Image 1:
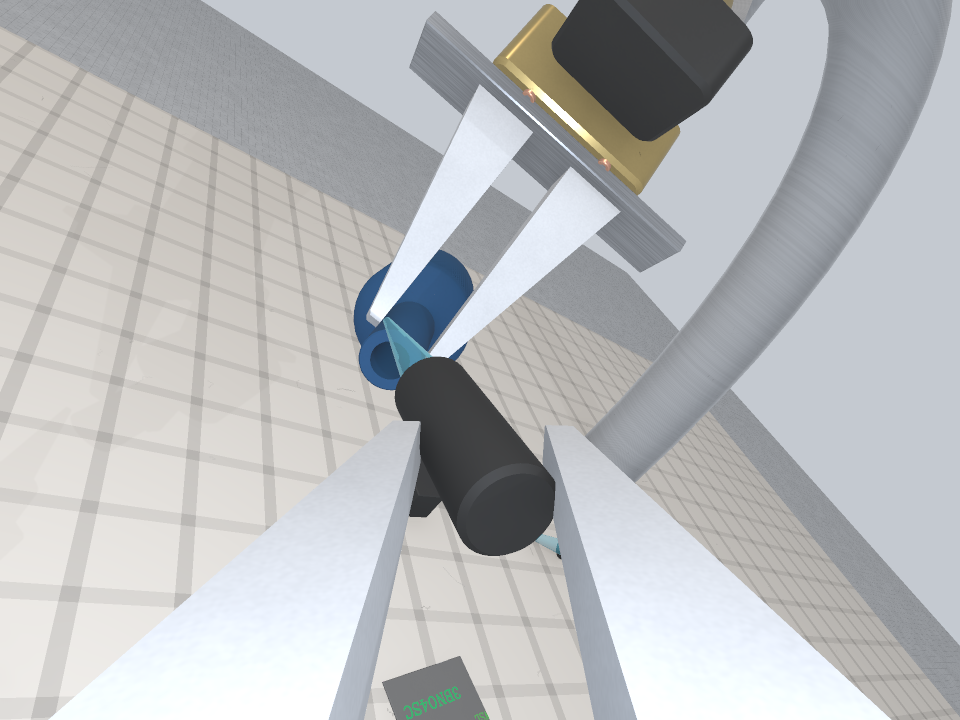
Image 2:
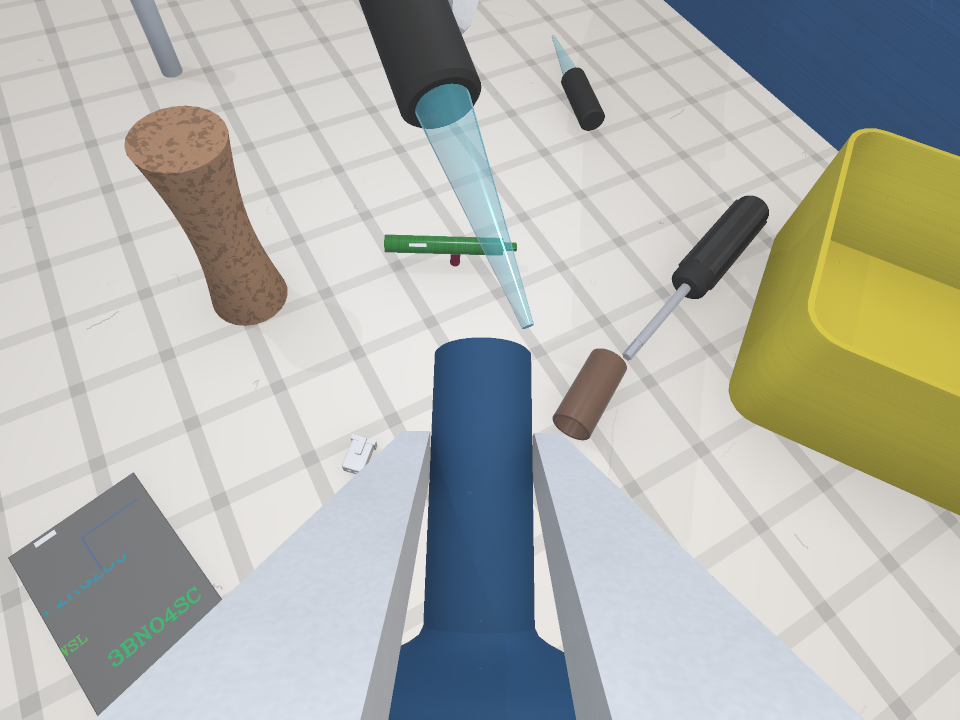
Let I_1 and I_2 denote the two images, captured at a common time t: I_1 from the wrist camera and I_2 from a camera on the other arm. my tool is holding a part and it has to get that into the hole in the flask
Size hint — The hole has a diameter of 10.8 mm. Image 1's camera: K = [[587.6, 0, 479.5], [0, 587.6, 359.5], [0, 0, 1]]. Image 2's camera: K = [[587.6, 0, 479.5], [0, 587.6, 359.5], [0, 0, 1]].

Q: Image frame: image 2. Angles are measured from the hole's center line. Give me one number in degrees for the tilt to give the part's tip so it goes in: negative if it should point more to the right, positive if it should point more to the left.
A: +20°
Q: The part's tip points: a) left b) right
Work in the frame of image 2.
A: b
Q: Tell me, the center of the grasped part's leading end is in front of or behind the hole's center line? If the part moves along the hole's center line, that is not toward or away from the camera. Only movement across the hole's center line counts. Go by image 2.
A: in front
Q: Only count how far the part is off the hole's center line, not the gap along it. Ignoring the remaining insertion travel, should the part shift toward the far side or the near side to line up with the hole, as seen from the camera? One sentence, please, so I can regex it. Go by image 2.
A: It should shift toward the far side.
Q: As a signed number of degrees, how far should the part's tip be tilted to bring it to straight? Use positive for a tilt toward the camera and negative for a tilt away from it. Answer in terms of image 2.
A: +8°
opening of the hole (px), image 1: (390, 360)
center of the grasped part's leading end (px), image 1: (387, 320)
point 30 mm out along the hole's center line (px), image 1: (369, 396)
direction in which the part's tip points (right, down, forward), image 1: [-0.34, -0.38, 0.86]
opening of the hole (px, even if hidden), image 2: (482, 353)
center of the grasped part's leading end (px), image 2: (528, 326)
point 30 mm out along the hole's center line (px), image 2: (484, 209)
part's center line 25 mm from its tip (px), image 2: (477, 195)
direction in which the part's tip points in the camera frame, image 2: [0.34, 0.92, -0.18]
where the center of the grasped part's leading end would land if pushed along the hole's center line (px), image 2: (528, 337)
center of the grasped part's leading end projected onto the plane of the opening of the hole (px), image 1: (388, 319)
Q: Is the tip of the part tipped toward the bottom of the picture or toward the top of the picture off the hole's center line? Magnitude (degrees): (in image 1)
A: 8° up
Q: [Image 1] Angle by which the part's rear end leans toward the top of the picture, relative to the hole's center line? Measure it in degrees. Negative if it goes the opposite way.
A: -8
